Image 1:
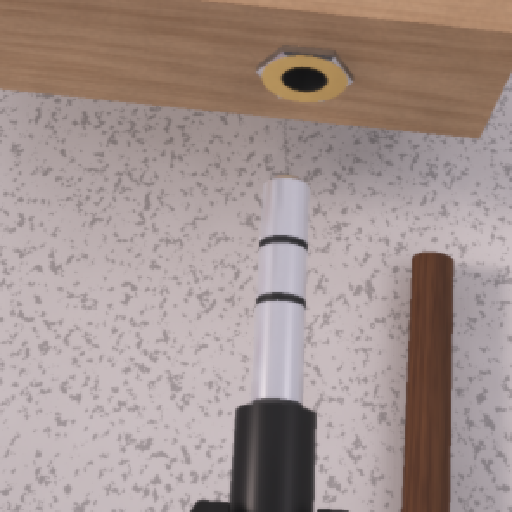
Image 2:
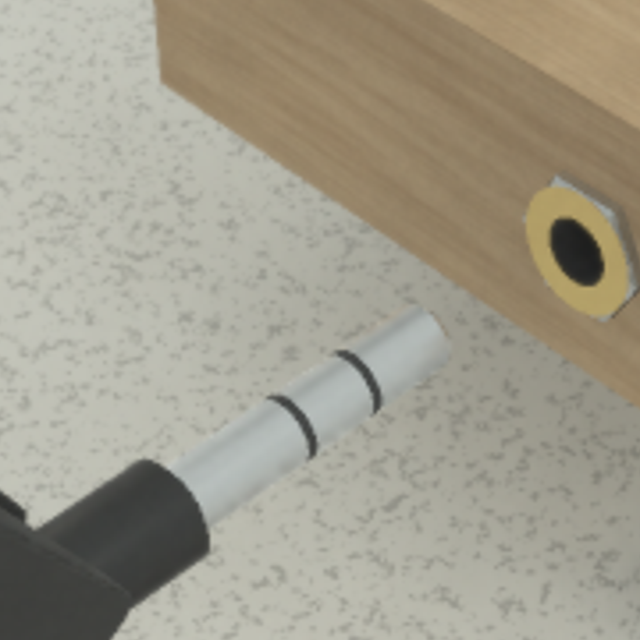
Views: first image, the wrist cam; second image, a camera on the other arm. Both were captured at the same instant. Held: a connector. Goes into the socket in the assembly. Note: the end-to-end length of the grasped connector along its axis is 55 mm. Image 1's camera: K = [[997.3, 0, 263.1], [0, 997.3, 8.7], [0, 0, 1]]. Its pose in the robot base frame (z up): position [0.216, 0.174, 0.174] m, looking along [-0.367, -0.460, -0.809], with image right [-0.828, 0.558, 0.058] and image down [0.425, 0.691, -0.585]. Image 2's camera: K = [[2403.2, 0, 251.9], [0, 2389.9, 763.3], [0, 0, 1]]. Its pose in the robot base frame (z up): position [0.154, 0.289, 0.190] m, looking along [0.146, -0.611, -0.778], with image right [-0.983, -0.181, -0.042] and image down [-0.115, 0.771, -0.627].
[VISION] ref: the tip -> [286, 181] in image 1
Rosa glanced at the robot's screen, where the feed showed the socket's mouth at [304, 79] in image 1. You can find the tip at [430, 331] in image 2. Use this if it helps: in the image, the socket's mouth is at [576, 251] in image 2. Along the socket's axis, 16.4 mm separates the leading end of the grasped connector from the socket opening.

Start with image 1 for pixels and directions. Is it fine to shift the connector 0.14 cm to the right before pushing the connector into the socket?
Yes. It's already straight, so go ahead.
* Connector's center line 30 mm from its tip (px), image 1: [275, 412]
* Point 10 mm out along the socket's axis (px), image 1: [300, 140]
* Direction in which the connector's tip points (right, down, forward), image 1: [0.06, -0.82, 0.57]
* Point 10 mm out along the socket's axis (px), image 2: [495, 302]
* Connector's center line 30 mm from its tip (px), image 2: [171, 509]
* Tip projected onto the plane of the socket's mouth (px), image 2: [565, 247]
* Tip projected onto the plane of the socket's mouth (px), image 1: [294, 79]
